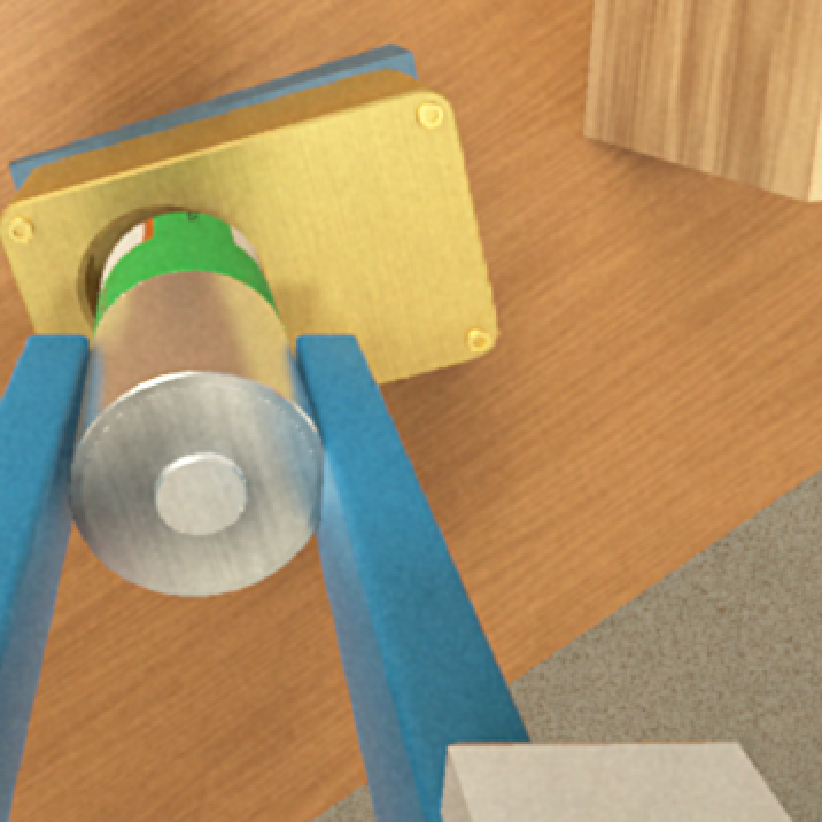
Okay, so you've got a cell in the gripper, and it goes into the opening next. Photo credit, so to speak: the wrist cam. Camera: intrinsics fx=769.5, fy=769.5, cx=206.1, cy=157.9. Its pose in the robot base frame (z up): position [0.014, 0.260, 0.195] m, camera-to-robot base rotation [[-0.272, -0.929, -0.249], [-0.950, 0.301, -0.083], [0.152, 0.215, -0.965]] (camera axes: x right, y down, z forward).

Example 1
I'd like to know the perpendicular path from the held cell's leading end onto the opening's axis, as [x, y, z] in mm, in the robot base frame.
[-1.9, 5.0, -0.6]
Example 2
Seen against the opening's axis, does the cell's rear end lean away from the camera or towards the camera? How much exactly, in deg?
0°
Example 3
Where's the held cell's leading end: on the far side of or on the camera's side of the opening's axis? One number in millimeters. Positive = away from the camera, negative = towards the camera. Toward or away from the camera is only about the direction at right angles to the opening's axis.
-3.4
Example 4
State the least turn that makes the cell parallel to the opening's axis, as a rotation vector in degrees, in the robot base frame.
[-2, 1, 0]
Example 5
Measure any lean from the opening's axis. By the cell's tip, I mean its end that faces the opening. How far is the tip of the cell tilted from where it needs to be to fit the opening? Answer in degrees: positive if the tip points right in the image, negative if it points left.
-2°
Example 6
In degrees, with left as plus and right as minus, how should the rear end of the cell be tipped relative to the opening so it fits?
+2°
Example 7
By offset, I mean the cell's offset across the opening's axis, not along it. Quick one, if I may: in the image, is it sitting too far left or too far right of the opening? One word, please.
right
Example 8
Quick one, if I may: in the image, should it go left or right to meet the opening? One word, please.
left
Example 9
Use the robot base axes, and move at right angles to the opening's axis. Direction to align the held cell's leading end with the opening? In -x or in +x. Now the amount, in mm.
1.9 mm -x
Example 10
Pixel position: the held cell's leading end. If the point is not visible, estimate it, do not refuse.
(183,288)
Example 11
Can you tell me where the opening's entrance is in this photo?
(163,287)
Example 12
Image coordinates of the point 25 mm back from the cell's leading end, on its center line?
(189,349)
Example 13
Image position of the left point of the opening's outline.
(83,286)
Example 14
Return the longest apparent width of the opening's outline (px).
159
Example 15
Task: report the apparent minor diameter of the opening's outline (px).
146
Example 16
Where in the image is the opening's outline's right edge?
(243,288)
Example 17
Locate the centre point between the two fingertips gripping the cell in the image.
(192,384)
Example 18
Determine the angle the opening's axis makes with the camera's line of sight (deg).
24
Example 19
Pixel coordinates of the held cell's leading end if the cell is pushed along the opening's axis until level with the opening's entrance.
(183,273)
